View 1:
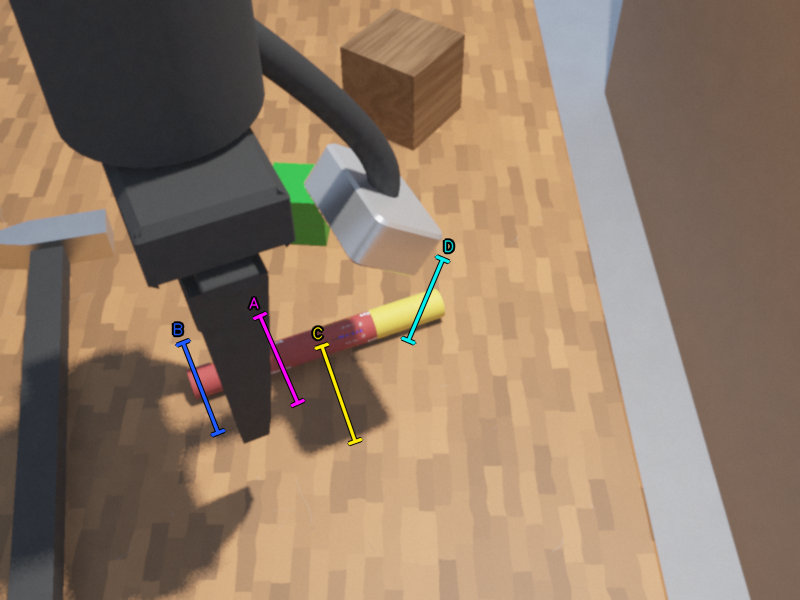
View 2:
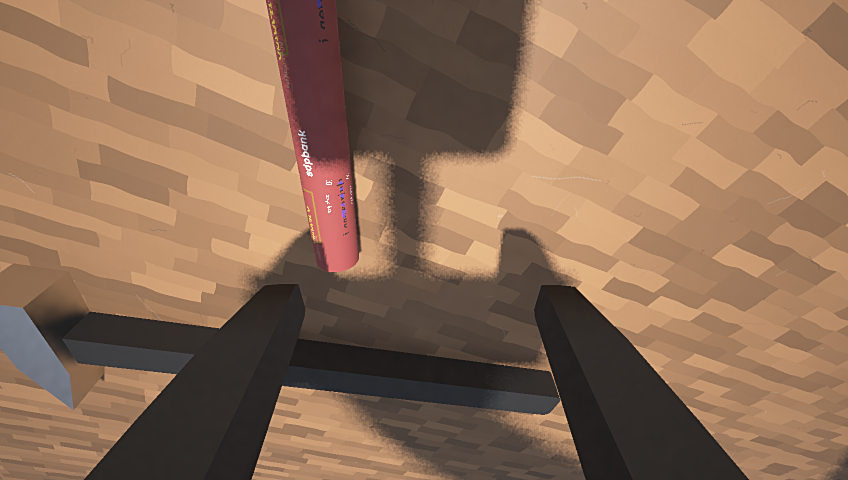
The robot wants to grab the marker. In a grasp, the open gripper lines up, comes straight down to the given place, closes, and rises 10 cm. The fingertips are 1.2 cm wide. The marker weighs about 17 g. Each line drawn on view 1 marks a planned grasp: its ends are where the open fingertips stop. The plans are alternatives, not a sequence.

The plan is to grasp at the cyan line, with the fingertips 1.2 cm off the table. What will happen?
It slips out of the fingers as they lift.

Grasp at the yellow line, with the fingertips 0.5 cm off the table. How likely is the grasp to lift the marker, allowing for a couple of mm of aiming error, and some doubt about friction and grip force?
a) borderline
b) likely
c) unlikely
c
